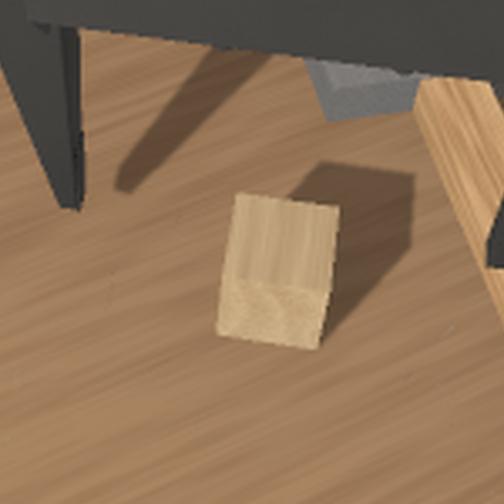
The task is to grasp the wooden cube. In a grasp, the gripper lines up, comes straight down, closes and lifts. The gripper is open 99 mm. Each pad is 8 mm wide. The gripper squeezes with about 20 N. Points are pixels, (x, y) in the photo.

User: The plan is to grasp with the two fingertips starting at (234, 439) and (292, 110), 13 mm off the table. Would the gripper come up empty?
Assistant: No.
